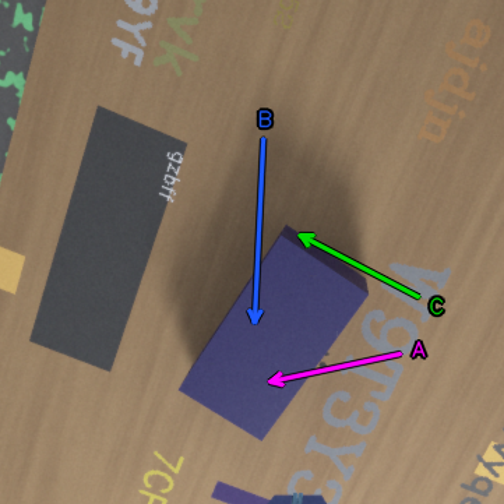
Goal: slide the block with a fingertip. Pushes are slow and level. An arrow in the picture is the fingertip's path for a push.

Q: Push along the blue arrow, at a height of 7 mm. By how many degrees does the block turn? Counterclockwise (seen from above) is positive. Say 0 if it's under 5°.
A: 0
